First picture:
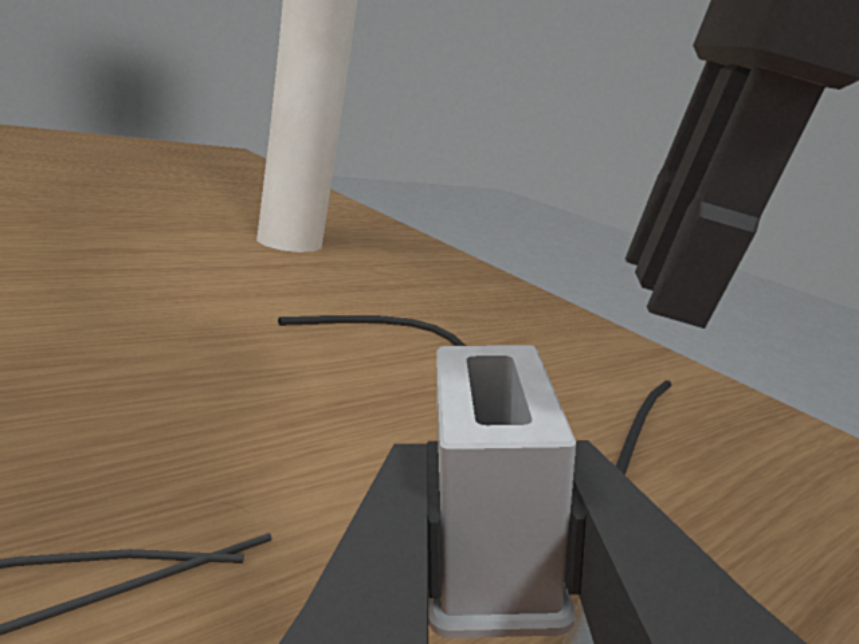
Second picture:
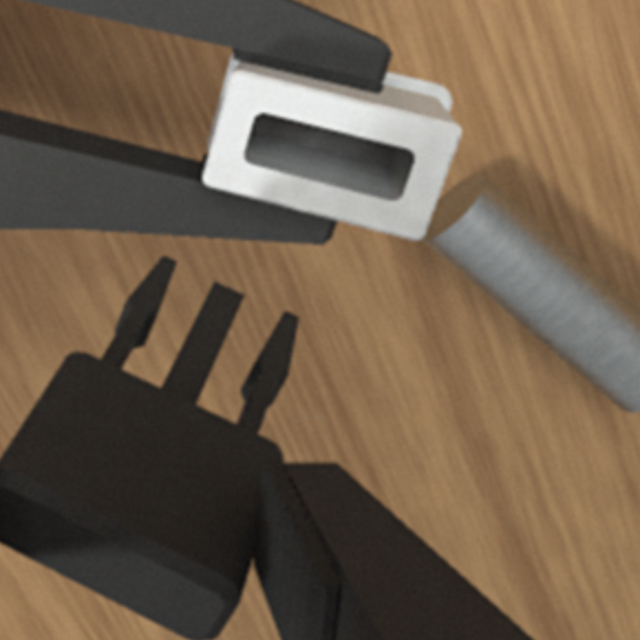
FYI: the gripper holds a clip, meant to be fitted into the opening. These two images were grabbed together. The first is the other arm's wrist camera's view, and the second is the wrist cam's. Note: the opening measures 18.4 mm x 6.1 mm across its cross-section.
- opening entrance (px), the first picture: [496, 386]
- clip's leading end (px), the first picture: [660, 289]
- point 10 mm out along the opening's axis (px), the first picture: [498, 306]
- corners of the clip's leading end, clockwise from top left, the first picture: [624, 257], [670, 271], [706, 329], [649, 312]
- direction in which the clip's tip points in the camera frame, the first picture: [-0.25, 0.86, 0.44]
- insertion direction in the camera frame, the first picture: [0.00, 0.93, 0.37]
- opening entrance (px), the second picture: [327, 156]
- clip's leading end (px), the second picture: [221, 304]
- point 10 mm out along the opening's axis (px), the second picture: [328, 174]
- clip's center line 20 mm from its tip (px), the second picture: [169, 414]
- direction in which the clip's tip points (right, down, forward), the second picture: [0.37, -0.51, 0.77]
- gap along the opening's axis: 14.0 mm
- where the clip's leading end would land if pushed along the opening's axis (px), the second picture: [231, 267]
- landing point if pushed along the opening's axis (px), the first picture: [645, 412]
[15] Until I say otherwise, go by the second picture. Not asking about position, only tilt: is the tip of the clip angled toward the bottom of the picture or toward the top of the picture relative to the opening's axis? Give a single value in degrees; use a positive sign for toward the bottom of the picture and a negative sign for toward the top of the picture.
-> -13
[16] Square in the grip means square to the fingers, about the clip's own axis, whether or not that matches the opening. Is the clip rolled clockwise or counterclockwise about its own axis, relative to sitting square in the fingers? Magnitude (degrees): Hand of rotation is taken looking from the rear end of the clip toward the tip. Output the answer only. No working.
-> 15° clockwise
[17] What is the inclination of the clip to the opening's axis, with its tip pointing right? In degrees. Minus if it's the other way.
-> 9
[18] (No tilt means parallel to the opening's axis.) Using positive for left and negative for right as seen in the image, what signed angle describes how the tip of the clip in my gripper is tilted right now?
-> -9°
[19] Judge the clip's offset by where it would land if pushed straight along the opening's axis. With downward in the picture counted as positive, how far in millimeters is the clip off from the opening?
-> +13.8 mm
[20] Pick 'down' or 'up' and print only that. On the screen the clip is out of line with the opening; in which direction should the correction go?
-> up
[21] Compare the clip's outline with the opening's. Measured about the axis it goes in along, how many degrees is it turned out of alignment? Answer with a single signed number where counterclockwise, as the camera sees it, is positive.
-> -8 degrees
